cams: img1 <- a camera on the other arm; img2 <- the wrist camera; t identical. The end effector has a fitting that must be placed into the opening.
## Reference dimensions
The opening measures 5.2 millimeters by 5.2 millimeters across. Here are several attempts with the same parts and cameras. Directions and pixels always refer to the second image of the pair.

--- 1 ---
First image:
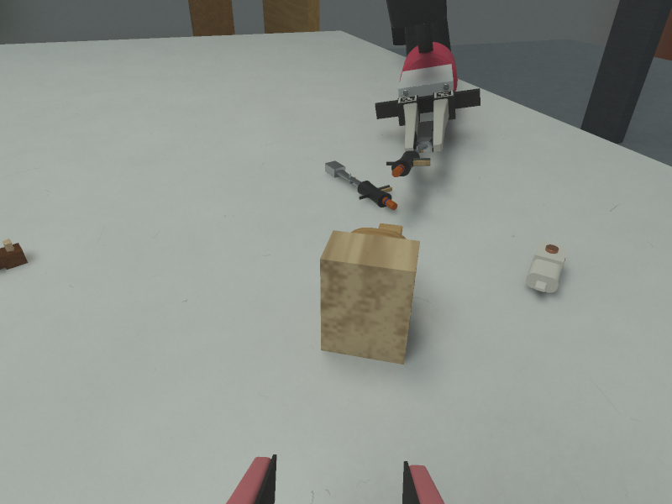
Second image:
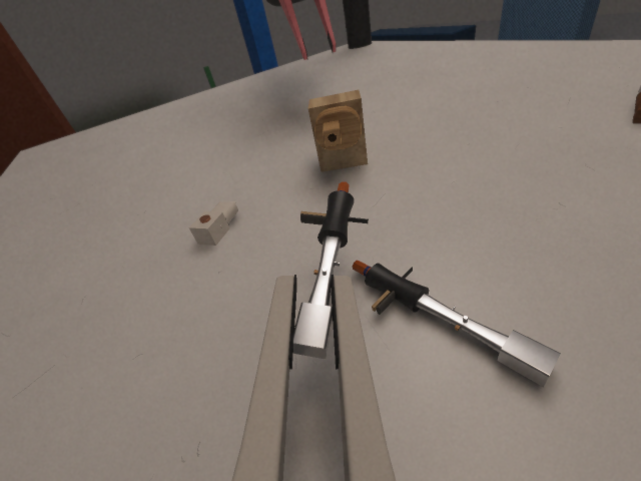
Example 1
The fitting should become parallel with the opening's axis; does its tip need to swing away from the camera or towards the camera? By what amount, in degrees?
Away, 6°
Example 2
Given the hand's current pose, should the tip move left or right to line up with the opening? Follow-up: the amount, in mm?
Left, 4.9 mm
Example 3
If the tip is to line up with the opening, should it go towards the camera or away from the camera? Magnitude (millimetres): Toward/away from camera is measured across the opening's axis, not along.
Away, 2.7 mm

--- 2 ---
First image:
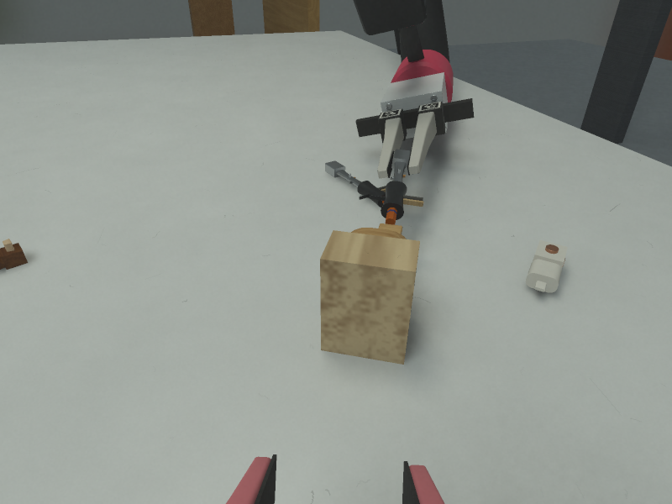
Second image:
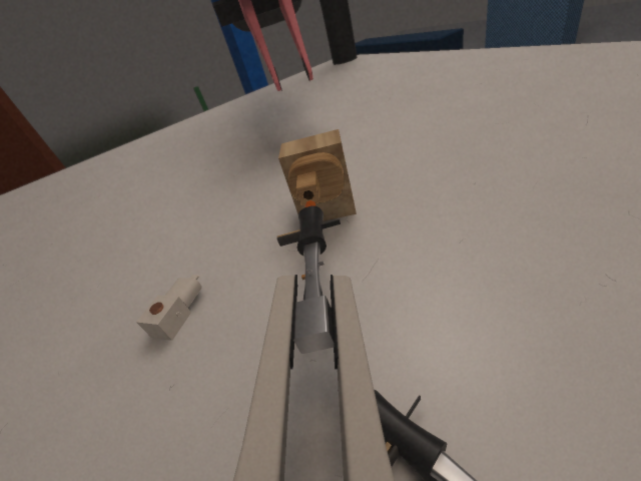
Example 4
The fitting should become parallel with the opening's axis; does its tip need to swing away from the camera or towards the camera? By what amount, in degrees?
Towards, 3°
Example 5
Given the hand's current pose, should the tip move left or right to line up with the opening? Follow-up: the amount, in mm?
Left, 1.2 mm
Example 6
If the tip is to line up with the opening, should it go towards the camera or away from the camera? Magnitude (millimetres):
Away, 0.7 mm

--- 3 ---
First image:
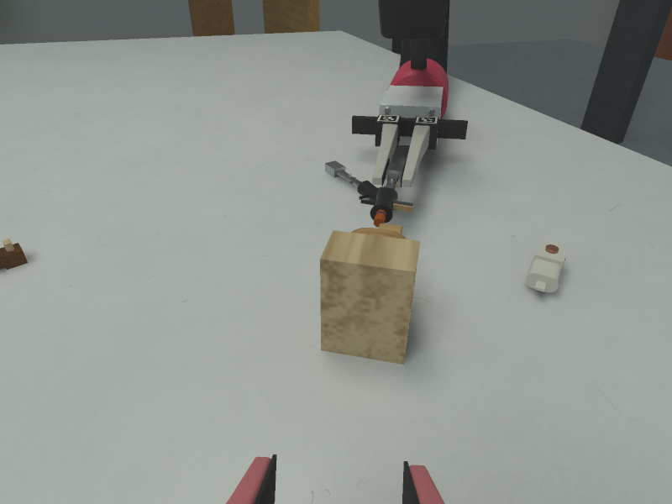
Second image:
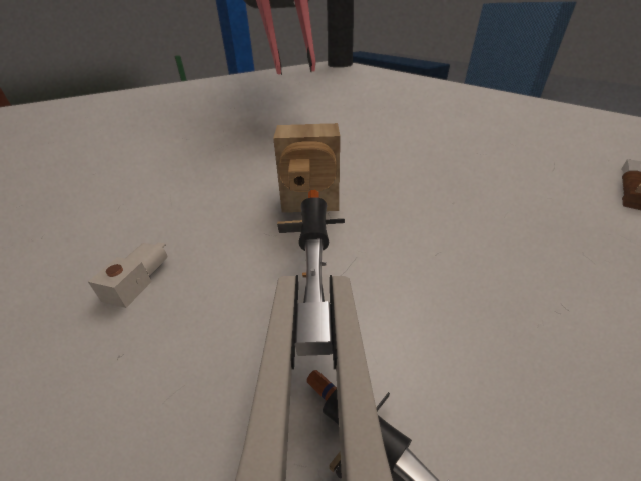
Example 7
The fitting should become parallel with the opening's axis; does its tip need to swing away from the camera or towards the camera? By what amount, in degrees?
Away, 3°
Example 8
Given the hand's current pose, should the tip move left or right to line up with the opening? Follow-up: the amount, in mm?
Left, 7.2 mm
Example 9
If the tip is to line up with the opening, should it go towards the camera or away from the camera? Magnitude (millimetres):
Towards, 0.7 mm

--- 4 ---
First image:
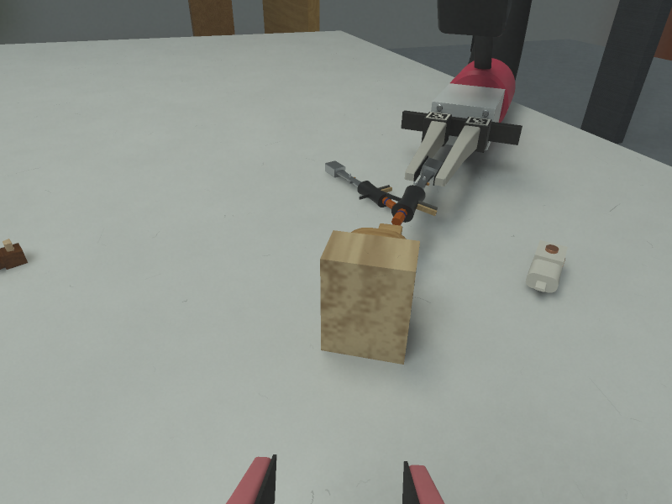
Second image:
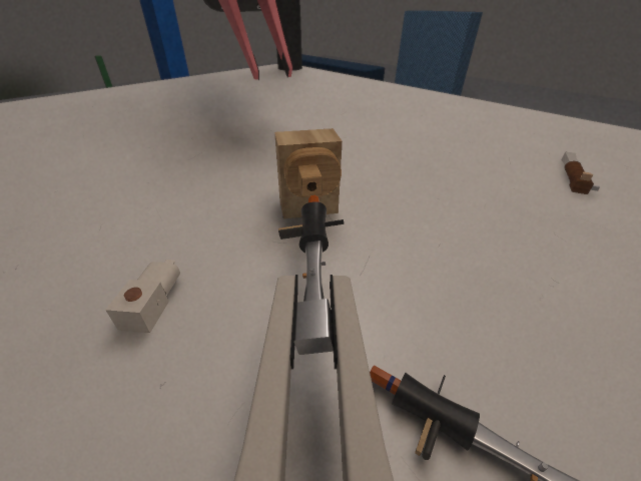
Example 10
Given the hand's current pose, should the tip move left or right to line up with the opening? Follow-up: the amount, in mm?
Right, 1.4 mm

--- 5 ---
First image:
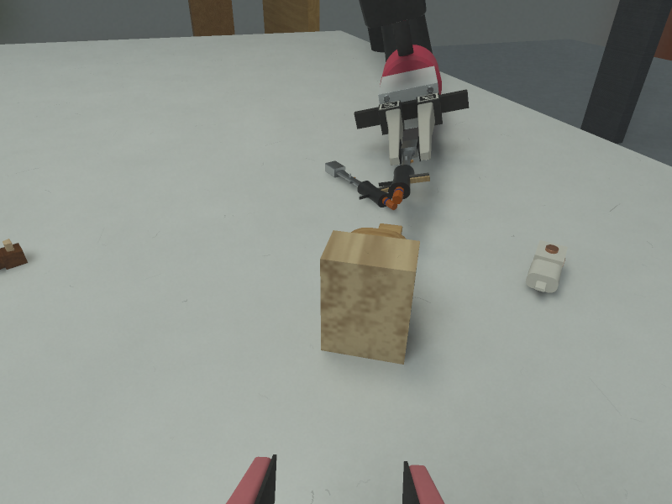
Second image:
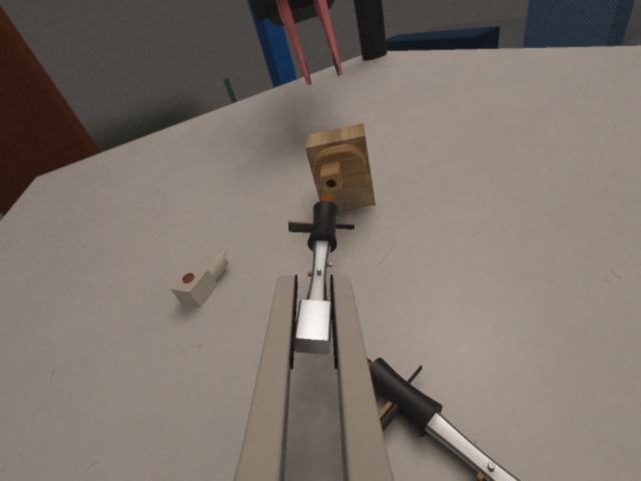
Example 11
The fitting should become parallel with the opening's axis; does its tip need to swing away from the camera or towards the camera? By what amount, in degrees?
0°
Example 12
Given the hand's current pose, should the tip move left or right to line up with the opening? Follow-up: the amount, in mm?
Right, 1.6 mm
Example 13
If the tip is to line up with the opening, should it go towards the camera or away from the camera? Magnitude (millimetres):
Away, 5.4 mm
